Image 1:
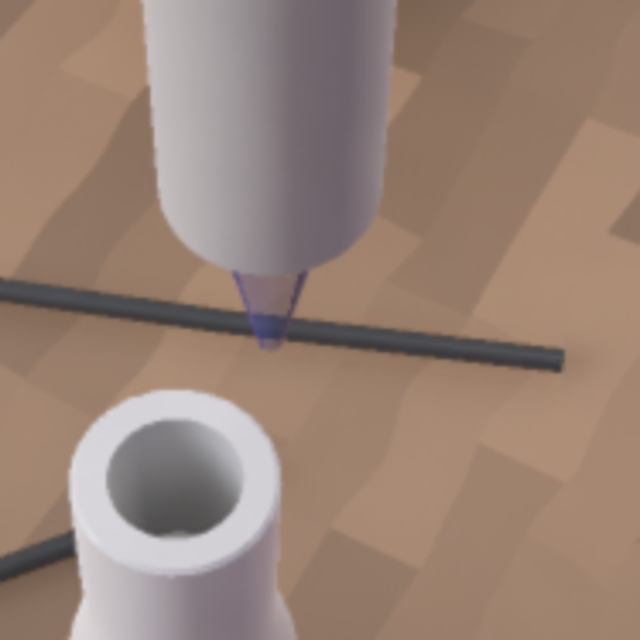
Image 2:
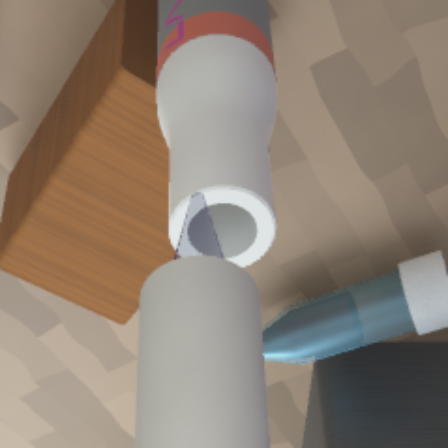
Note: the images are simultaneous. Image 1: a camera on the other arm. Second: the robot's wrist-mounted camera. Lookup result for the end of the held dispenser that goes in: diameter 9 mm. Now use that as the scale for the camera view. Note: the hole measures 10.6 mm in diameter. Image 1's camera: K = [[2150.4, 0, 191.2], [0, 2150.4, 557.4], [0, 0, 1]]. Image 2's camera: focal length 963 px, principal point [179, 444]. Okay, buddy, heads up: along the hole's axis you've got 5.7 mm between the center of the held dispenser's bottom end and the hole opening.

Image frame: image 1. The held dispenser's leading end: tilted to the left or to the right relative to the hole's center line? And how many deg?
1 degree right

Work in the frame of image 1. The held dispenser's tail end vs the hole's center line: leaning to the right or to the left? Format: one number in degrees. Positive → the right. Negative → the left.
-1

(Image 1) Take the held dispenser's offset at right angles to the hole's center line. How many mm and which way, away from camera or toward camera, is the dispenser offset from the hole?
8.7 mm away from the camera.

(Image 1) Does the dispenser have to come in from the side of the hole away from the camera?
Yes

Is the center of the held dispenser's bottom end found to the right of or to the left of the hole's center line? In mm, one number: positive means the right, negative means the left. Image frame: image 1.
7.4

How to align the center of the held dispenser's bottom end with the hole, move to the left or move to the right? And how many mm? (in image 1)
7.4 mm left

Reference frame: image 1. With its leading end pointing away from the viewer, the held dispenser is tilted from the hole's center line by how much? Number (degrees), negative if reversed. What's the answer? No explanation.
1
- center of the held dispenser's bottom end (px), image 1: [270, 341]
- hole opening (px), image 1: [175, 478]
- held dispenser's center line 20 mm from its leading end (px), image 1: [270, 185]
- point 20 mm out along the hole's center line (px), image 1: [168, 337]
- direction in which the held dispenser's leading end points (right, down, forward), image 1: [0.04, 0.44, 0.90]
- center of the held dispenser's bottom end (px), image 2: [197, 197]
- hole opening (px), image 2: [222, 231]
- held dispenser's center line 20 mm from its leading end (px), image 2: [199, 298]
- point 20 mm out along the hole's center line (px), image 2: [226, 325]
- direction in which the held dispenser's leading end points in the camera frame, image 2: [0.00, -0.80, 0.61]
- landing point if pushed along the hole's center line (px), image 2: [197, 172]
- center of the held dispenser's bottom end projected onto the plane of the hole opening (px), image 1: [269, 380]

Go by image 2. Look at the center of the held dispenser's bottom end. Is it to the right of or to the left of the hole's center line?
left

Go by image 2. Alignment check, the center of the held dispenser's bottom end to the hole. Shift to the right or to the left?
right
